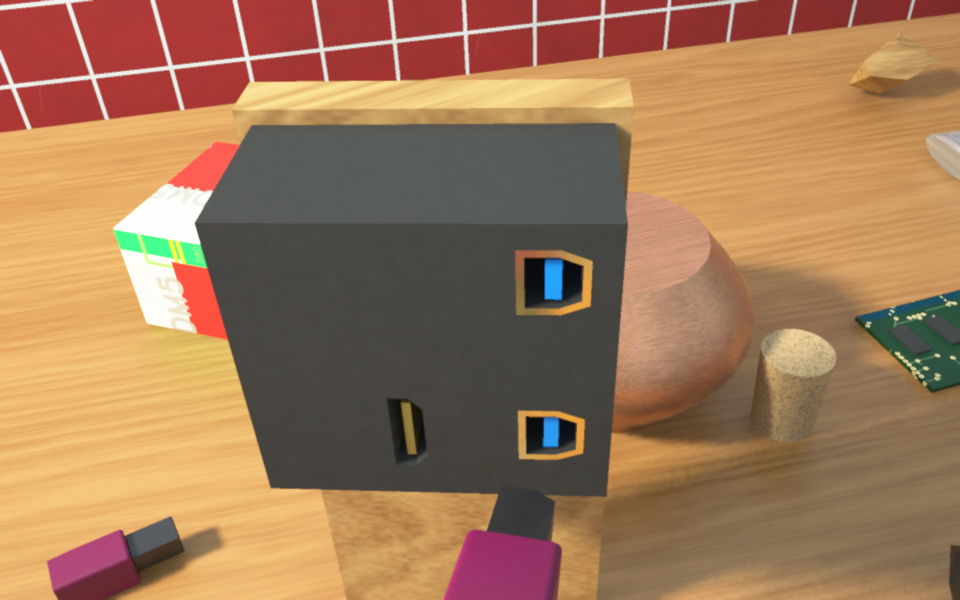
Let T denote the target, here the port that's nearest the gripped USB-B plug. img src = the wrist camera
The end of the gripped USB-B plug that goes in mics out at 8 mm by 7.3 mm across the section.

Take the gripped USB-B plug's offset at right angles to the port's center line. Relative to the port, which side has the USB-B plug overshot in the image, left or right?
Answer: Left

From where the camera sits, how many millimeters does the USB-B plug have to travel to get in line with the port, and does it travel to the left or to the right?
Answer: 3.3 mm, to the right

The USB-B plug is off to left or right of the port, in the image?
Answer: Left

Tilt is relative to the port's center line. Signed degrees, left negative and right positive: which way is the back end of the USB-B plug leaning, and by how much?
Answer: -7.2°

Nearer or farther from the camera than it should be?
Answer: nearer

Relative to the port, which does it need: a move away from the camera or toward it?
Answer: away

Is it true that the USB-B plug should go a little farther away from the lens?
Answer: Yes

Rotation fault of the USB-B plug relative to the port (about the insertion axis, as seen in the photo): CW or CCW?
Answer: CW

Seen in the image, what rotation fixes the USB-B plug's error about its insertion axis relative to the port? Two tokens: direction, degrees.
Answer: anticlockwise 2.7

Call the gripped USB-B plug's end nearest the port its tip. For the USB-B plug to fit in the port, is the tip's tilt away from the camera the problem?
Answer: Yes

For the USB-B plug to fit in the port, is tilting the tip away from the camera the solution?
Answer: No

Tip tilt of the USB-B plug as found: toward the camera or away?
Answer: As found, the tip is tilted 18.2° away from the camera.
